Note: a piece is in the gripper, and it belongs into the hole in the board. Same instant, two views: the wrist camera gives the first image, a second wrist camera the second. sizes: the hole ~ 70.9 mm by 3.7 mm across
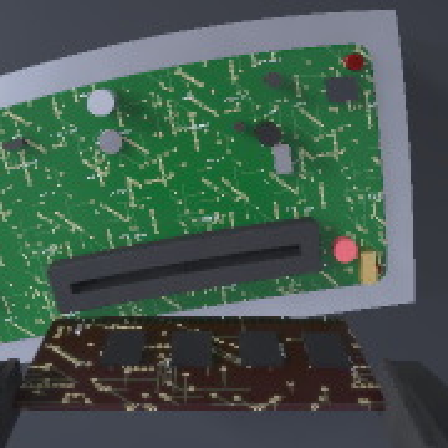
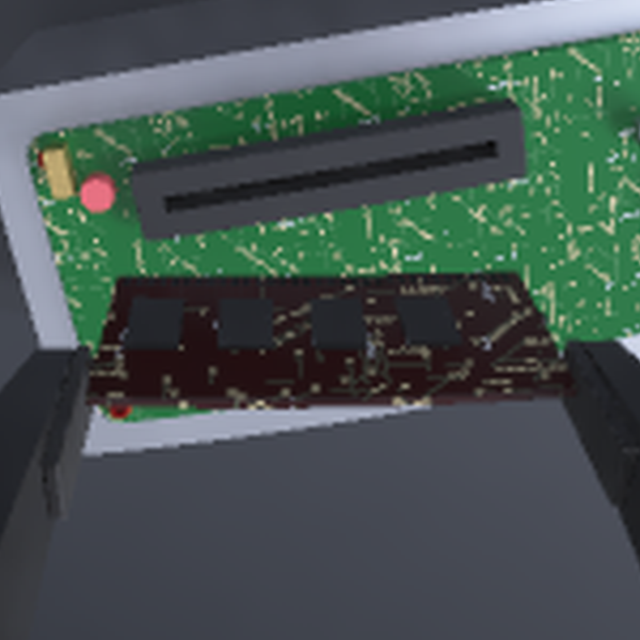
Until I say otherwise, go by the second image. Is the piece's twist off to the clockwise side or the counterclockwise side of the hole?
clockwise

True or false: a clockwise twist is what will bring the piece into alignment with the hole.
False

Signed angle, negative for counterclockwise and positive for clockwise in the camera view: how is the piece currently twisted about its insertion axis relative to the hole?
10°

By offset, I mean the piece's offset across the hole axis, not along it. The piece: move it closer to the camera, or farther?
Closer

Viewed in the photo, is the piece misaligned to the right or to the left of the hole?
Left

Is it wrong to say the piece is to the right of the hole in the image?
Yes

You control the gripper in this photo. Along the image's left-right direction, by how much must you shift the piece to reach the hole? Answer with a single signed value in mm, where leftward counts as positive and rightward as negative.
-5.2 mm
